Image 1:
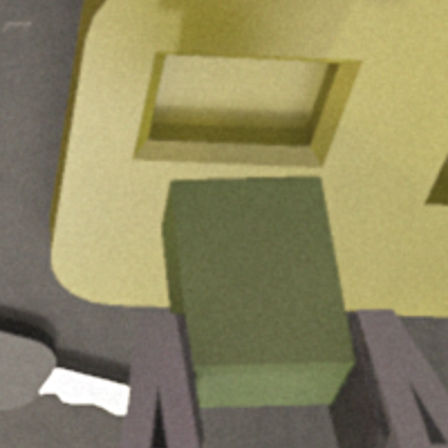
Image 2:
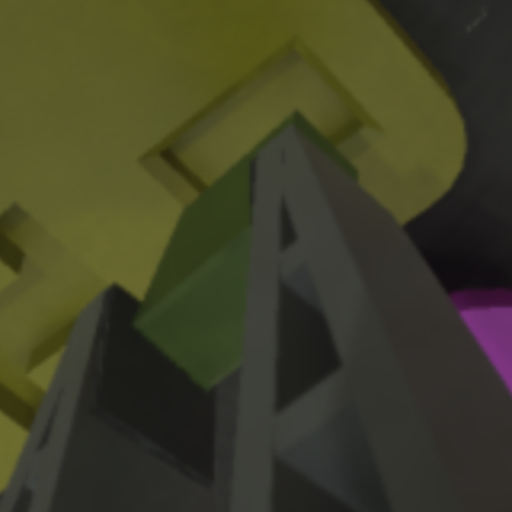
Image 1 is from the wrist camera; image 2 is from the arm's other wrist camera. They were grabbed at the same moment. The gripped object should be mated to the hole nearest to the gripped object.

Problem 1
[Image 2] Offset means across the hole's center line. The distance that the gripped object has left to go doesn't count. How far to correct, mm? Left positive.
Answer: 1 mm

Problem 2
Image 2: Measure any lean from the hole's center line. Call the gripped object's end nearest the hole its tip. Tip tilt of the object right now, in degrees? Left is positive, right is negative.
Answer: -7.8°

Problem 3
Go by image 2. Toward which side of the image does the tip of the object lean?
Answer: Right

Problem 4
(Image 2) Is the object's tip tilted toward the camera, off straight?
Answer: No.

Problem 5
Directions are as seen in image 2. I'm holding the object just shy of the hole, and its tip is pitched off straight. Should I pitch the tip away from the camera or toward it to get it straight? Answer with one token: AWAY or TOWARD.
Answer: TOWARD

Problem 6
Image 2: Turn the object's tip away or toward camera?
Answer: toward

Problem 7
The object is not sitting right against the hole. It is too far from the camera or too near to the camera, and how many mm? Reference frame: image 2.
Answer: Too near to the camera, by 3 mm.

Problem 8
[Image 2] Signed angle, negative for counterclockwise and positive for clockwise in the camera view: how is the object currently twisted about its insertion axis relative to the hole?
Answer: -4.9°

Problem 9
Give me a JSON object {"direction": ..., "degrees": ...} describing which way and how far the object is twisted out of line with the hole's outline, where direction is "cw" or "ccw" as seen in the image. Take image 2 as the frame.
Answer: {"direction": "ccw", "degrees": 4.9}

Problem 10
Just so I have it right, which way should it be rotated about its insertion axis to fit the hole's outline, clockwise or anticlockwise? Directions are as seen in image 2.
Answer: Clockwise
